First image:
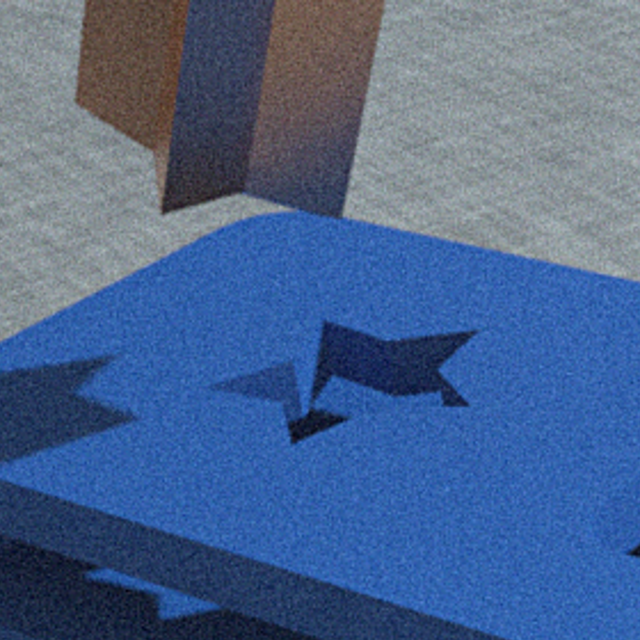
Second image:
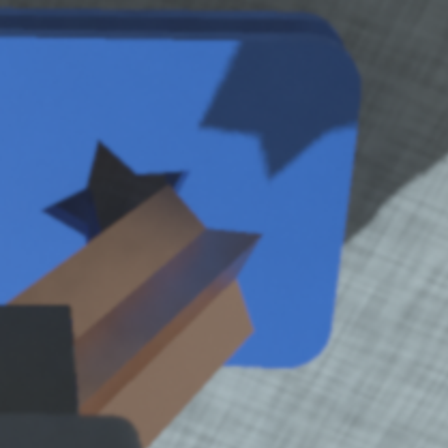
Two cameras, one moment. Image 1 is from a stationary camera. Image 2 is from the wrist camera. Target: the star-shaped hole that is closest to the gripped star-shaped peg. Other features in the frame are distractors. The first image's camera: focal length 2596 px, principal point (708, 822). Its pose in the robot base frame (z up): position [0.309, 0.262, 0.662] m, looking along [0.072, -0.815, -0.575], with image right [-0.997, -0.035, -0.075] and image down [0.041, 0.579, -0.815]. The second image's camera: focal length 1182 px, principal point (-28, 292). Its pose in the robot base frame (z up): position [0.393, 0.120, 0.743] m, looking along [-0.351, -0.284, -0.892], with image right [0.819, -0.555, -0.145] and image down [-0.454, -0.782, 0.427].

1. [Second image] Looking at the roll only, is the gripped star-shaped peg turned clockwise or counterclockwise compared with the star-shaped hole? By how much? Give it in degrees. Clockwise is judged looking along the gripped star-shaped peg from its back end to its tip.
0°

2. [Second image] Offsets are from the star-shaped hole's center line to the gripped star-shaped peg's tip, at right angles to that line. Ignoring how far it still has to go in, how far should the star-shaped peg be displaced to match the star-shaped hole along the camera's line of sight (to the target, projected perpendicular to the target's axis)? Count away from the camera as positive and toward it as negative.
-0.7 mm

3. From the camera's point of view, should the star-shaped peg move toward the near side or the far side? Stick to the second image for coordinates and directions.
Toward the near side.

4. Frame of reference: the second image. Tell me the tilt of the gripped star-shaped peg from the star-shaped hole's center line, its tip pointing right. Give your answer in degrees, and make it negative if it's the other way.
24

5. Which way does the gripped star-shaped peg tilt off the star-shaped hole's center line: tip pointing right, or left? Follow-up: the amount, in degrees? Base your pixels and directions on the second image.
Right, 24°
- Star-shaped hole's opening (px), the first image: (354, 375)
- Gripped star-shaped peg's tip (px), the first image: (226, 150)
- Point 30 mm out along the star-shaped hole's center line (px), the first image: (294, 19)
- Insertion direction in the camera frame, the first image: [0.08, 0.81, 0.58]
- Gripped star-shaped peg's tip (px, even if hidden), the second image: (193, 265)
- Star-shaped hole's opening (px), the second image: (121, 213)
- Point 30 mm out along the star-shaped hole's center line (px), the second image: (113, 296)
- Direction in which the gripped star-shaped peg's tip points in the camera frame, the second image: [0.54, -0.37, 0.76]
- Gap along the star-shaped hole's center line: 17.8 mm
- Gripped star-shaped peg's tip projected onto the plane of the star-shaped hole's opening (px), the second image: (190, 218)
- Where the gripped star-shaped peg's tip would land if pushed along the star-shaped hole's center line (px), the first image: (264, 349)
